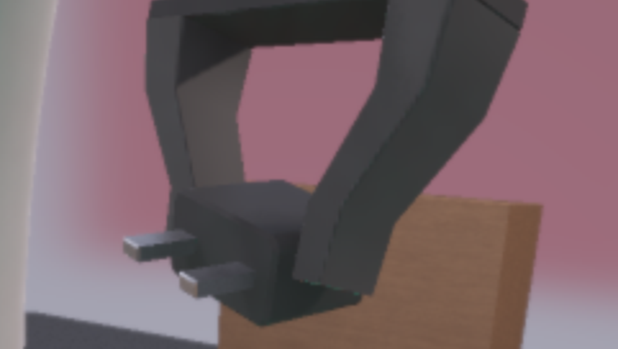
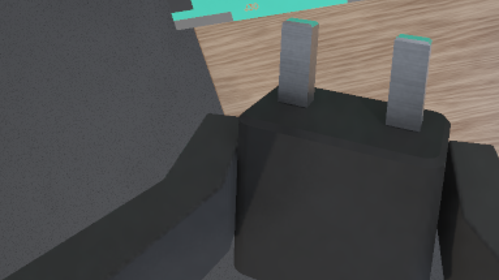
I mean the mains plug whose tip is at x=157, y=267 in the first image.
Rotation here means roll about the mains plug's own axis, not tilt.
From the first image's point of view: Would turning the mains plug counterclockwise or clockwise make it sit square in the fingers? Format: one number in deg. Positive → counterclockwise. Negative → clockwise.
14
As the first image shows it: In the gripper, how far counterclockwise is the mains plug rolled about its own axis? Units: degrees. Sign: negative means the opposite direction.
-14
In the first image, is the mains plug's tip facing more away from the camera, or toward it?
toward
